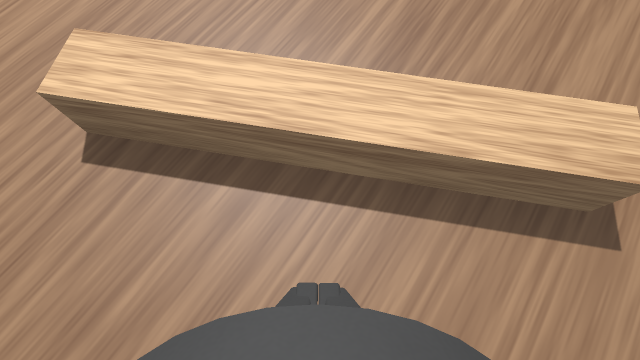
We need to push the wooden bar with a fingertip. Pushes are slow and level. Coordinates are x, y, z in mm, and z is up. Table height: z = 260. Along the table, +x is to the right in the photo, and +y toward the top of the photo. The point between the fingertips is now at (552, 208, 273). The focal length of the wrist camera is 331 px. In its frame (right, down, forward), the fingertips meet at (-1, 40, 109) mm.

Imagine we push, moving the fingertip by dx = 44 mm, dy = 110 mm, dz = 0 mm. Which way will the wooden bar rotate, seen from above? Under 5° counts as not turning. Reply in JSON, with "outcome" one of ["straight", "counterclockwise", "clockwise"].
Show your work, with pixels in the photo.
The push goes from (318, 301) to (415, 43).
In the photo, it goes mostly up.
The center of mass is at (333, 120).
The push's line passes right of the center of mass.
Pushing up, right of the center of mass, turns it counterclockwise.
Answer: {"outcome": "counterclockwise"}

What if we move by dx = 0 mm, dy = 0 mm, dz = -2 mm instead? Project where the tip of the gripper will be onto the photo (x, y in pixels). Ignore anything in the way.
(318, 301)

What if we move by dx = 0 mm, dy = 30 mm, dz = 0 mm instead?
(318, 214)
